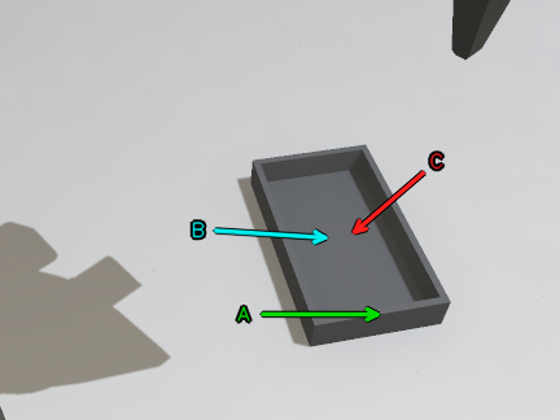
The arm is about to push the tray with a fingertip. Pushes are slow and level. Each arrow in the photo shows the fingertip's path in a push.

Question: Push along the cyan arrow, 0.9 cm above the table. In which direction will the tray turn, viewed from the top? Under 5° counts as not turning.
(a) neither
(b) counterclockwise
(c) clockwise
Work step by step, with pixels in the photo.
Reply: The push goes from (215, 230) to (325, 237).
In the photo, it goes mostly right.
The center of mass is at (339, 240).
The push's line passes through the center of mass.
Pushing right, through the center of mass, slides it with almost no turn.
Answer: a
